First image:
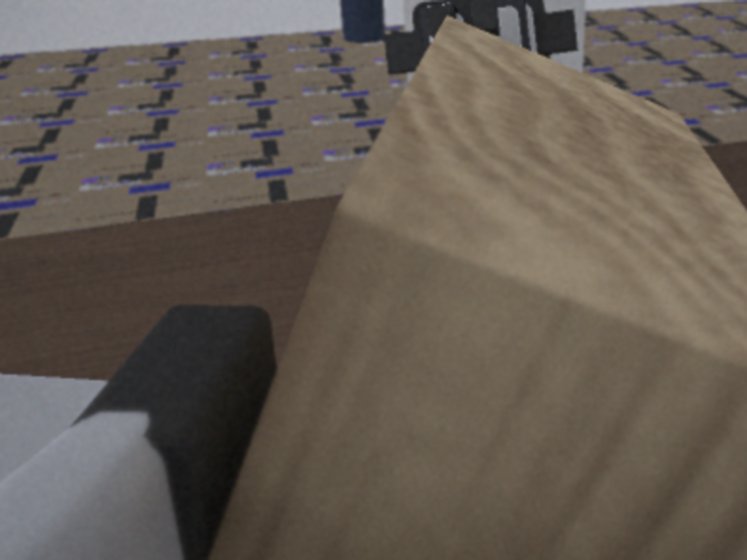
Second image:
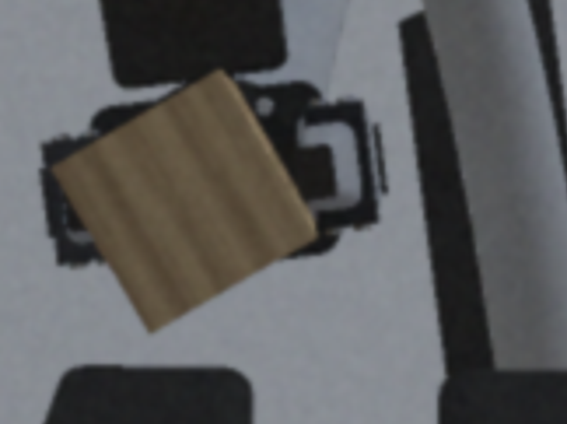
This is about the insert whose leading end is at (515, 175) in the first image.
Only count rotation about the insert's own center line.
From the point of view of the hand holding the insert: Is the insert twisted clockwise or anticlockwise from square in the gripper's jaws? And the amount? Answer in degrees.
Clockwise, 23°
